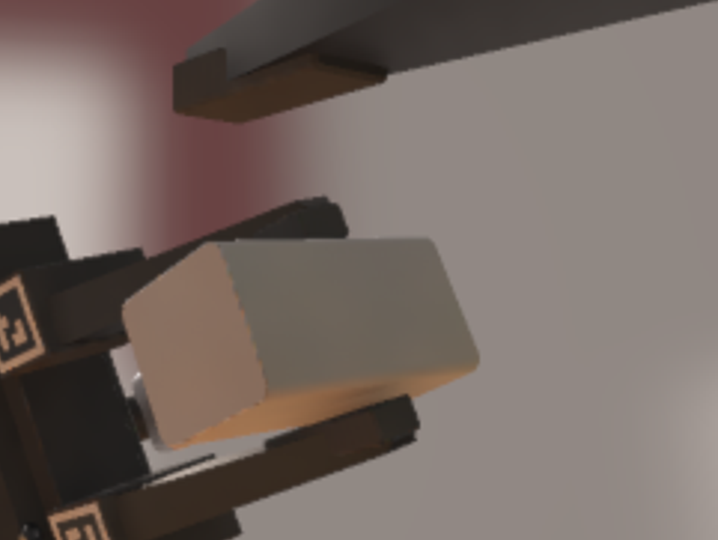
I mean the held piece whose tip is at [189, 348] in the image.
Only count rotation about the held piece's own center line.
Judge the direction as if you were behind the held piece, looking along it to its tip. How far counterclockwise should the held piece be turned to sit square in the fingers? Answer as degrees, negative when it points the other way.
6
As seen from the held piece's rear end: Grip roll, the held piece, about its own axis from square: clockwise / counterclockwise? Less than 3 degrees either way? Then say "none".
clockwise
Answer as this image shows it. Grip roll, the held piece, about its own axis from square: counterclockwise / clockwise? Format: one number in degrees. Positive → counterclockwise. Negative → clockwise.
6
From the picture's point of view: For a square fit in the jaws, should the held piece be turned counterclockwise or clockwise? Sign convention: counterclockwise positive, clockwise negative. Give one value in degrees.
-6
